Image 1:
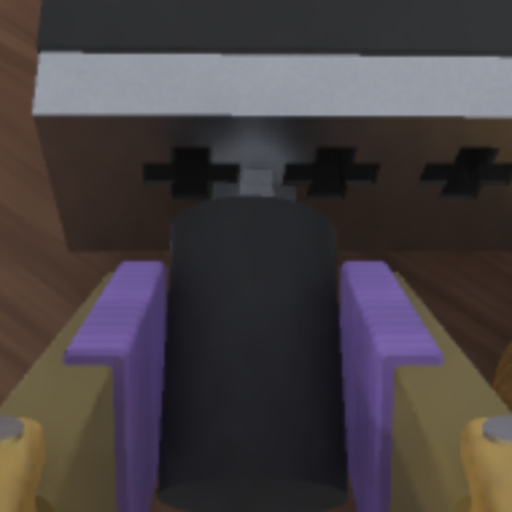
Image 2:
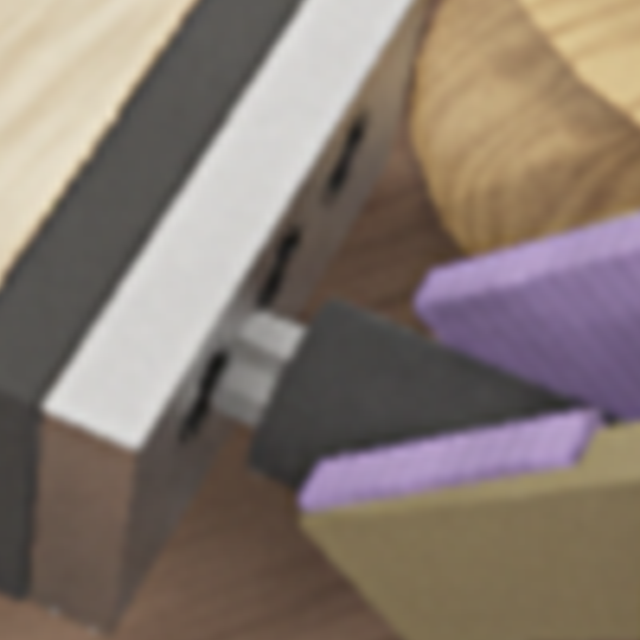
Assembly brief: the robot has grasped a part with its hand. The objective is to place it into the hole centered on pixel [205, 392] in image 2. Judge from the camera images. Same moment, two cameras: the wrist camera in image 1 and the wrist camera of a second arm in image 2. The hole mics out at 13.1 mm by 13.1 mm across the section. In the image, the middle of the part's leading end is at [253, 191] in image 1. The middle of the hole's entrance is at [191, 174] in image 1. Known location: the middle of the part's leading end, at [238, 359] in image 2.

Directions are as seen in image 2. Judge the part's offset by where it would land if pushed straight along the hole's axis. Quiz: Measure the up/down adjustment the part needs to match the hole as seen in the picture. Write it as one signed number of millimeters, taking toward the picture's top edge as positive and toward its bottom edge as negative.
-4.9 mm
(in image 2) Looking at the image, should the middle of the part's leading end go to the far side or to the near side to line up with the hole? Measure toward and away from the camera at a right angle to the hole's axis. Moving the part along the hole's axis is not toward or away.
Near side
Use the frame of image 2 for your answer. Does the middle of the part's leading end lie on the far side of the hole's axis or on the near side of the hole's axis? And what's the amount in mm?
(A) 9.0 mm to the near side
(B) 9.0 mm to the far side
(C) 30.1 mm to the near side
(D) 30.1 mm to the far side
B
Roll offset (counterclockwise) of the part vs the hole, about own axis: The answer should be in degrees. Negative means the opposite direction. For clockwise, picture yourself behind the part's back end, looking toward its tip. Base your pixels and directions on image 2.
-2
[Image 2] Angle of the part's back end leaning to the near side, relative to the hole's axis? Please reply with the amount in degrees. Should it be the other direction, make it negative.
1
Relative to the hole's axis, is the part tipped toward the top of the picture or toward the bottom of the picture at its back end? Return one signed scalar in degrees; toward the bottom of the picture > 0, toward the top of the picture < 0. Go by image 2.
1
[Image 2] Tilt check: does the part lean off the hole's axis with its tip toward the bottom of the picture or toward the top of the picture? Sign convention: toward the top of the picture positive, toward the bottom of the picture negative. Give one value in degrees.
1
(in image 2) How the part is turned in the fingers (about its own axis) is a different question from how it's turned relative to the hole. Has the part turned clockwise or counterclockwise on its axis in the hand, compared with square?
Clockwise
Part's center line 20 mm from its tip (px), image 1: [253, 311]
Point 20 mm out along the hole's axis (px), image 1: [190, 296]
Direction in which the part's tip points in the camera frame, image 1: [0.00, -0.86, 0.52]
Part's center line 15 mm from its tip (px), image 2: [356, 411]
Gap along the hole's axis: 0.3 mm
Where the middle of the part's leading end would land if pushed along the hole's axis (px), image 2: [235, 358]
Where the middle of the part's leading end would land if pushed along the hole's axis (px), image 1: [253, 189]
